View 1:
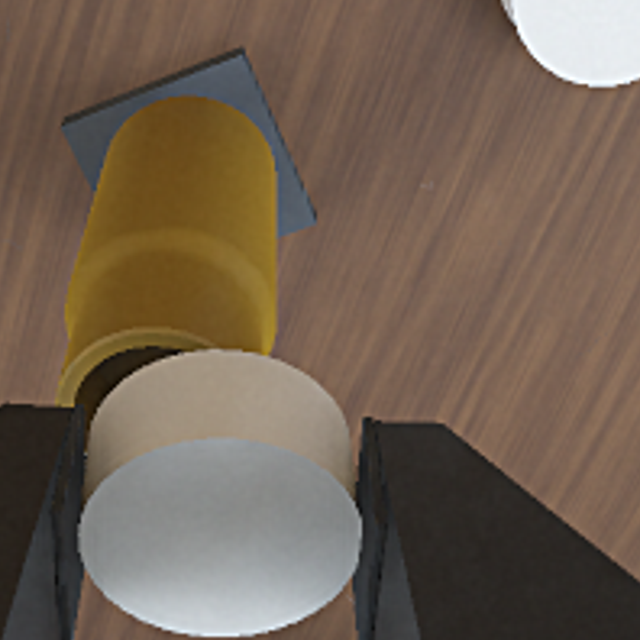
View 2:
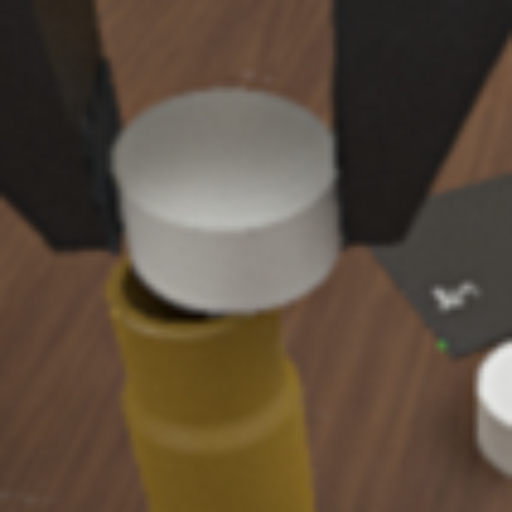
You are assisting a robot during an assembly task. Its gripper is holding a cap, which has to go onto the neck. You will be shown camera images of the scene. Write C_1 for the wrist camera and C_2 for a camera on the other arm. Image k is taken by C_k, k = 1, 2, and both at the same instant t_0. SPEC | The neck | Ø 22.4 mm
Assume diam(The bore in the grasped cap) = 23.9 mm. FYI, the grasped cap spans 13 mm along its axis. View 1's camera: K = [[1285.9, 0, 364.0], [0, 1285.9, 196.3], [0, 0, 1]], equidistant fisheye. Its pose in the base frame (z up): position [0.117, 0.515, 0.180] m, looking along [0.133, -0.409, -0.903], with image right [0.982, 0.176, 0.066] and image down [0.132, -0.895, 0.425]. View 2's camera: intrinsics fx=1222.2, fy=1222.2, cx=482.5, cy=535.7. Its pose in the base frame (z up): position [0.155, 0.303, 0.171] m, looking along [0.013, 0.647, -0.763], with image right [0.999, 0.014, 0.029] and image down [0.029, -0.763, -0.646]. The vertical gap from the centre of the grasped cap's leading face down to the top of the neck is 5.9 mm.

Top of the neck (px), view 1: [157, 419]
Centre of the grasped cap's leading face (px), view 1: [219, 452]
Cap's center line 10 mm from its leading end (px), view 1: [220, 520]
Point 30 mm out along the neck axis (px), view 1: [135, 613]
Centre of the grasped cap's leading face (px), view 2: [236, 241]
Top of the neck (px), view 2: [191, 280]
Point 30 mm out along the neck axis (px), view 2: [151, 71]
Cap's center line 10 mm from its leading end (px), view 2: [229, 178]
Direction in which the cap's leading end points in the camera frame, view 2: [-0.08, 0.58, 0.81]
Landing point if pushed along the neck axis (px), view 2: [241, 277]
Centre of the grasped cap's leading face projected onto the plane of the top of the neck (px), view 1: [220, 419]
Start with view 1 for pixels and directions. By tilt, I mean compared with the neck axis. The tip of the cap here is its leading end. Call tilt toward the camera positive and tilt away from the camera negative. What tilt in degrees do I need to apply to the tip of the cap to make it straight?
-5°
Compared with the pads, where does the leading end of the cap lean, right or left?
Left
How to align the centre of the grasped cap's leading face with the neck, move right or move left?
Left
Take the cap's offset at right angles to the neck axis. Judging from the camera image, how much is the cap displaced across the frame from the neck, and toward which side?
6.7 mm toward the right
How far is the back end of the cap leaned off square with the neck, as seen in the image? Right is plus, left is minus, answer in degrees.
3°
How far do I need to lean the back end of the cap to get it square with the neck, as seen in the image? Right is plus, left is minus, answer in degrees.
-3°
